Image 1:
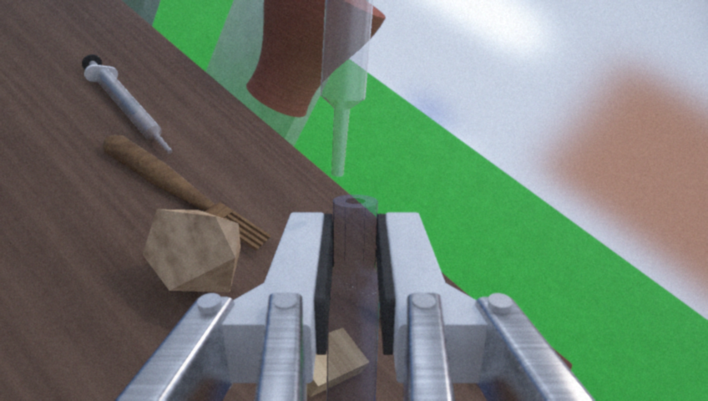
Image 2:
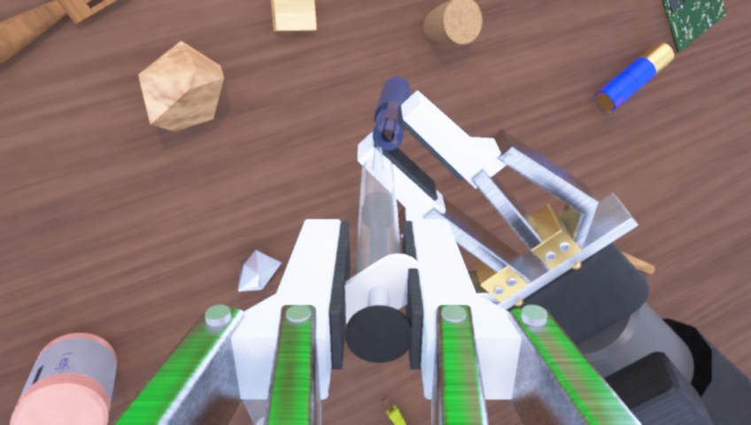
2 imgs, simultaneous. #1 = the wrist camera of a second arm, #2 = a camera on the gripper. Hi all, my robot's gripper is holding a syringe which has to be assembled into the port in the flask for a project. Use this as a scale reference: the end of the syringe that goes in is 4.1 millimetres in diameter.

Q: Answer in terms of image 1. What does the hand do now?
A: Swing the syringe's tail end 3 degrees left and 3 degrees away from the camera, pivoting on its leading end. Shift the syringe 5.1 mm right. Then slide it straight in.
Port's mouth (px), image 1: (355, 200)
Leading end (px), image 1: (337, 174)
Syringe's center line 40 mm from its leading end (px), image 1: (348, 19)
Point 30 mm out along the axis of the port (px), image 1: (357, 91)
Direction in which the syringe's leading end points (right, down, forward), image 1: [-0.08, 0.94, 0.35]
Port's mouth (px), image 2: (387, 135)
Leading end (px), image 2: (377, 150)
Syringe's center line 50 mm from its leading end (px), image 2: (378, 205)
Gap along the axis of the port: 7.5 mm
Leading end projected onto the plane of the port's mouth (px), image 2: (379, 144)
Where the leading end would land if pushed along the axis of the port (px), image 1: (337, 200)
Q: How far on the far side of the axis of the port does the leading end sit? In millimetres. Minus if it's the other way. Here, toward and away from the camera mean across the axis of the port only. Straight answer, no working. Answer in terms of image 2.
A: 4.4
